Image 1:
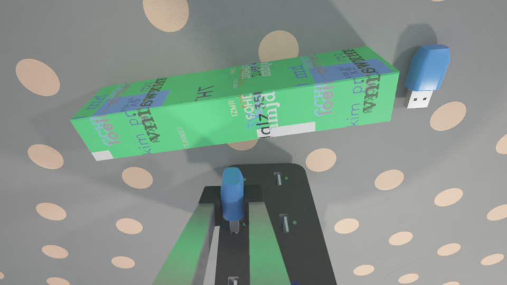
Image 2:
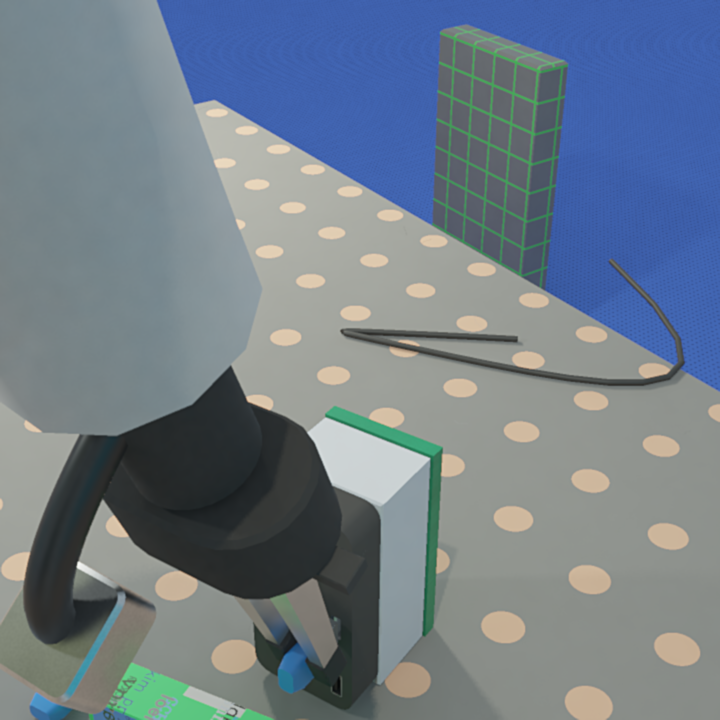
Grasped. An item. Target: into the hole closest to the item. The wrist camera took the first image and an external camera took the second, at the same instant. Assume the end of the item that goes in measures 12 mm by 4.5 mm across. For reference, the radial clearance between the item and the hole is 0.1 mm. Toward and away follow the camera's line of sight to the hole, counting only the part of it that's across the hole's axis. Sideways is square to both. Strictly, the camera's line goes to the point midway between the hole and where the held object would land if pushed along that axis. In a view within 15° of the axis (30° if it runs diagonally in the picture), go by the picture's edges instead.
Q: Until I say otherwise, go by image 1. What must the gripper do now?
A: It's lined up and straight, so push it straight in.

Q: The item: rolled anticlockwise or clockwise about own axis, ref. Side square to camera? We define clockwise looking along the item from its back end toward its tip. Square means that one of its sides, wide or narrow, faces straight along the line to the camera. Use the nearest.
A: clockwise

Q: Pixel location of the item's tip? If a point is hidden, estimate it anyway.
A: (235, 222)

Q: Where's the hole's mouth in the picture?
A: (235, 224)

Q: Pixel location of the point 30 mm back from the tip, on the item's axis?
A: (231, 182)

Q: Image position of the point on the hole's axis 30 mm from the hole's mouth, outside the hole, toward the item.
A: (232, 184)

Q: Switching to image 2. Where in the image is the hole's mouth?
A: (335, 627)

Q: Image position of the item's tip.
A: (333, 629)

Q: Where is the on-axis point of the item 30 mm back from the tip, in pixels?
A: (291, 674)

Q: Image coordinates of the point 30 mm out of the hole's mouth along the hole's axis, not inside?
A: (294, 672)

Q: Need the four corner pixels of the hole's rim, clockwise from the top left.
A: (331, 615), (340, 619), (340, 640), (331, 635)

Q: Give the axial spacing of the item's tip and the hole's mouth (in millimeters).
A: 1.5 mm

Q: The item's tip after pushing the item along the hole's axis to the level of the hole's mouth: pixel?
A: (335, 627)

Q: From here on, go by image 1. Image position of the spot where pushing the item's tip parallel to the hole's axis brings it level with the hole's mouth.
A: (235, 224)

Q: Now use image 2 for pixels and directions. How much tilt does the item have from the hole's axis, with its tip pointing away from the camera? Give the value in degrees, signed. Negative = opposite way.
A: 0
